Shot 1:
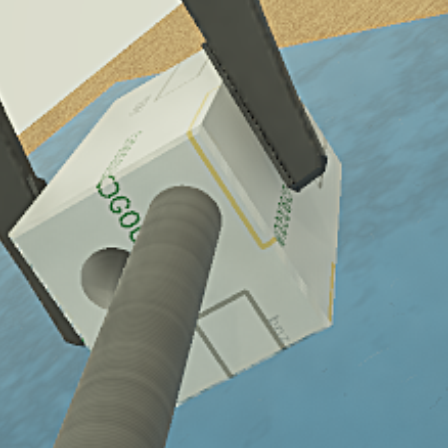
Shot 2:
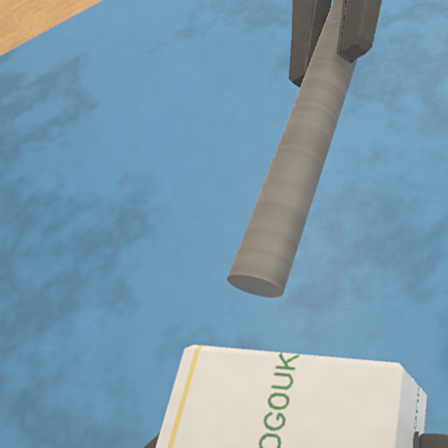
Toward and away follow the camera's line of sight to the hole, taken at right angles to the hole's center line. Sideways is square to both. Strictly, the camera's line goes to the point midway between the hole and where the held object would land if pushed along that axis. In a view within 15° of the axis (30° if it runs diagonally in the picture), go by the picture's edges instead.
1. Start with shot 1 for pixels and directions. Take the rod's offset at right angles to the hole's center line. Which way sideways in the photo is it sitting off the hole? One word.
right
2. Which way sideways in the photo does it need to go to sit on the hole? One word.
left
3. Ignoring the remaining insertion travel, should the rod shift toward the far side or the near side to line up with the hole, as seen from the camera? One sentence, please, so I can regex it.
It should shift toward the far side.
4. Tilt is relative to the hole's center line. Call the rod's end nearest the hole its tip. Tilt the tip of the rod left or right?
Right
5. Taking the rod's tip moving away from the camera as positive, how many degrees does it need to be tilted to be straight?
6°
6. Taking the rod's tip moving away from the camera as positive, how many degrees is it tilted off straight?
-6°
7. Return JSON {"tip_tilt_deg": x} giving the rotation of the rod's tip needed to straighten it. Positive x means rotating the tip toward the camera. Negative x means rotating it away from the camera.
{"tip_tilt_deg": -6}
